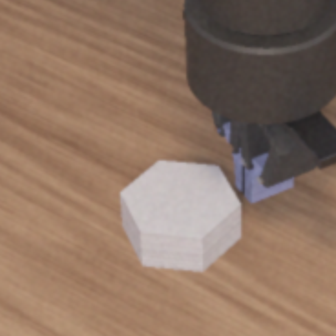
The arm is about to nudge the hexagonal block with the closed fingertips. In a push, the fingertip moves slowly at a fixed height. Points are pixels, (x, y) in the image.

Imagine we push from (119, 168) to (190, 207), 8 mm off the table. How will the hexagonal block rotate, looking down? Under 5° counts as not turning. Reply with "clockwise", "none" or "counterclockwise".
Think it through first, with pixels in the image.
In the image, it goes mostly right.
The center of mass is at (180, 215). Projected to the push's height, it's at (181, 219).
The push's line passes above the center of mass.
Pushing right, above the center of mass, turns it clockwise.
Answer: clockwise
